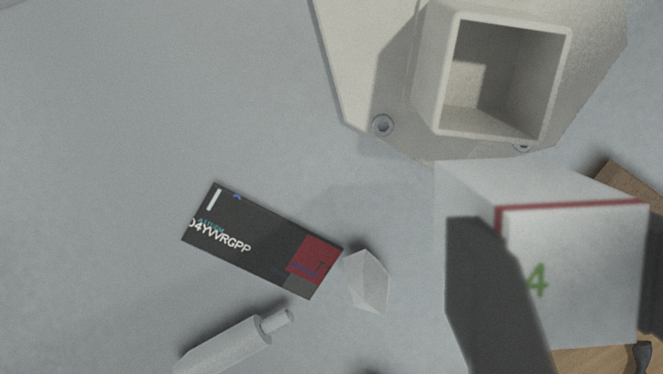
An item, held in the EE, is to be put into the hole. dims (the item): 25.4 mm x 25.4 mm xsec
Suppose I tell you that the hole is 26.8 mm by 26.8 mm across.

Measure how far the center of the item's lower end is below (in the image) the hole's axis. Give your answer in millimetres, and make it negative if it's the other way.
+27.7
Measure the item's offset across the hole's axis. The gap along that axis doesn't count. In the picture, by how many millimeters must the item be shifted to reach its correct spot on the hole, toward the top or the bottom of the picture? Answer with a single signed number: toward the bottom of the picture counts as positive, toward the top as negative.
-27.7 mm
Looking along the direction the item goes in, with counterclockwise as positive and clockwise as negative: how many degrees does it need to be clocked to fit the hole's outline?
-9°
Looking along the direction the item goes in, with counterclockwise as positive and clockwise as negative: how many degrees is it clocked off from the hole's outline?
9°
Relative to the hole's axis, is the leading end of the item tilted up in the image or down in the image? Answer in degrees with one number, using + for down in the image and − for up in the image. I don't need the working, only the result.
+10
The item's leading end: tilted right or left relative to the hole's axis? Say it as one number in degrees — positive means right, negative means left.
-1
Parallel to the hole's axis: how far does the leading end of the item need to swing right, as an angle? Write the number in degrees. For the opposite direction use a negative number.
+1
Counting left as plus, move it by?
-6.0 mm
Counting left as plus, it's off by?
6.0 mm
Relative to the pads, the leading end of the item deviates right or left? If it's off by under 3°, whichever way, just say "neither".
neither
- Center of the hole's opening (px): (501, 82)
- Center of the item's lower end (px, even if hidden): (484, 210)
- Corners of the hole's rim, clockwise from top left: (460, 18), (566, 34), (538, 140), (437, 128)
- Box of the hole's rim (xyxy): [437, 18, 566, 140]
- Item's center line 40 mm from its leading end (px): (551, 263)
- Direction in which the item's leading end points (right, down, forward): [-0.13, -0.26, 0.96]
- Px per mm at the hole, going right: 4.0
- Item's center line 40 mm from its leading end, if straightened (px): (545, 297)
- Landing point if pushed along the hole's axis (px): (469, 188)
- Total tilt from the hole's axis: 10°
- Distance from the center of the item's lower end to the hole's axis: 28.3 mm
